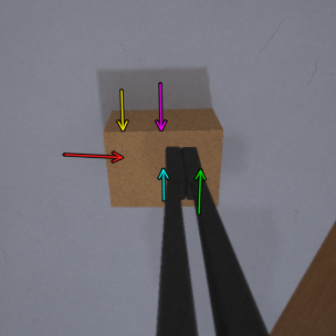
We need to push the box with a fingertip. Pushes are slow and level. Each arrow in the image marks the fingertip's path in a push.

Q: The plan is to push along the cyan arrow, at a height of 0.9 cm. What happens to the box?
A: It slides along with almost no turn.

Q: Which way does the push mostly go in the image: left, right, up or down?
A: up

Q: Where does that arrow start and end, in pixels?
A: From (163, 200) to (163, 169)
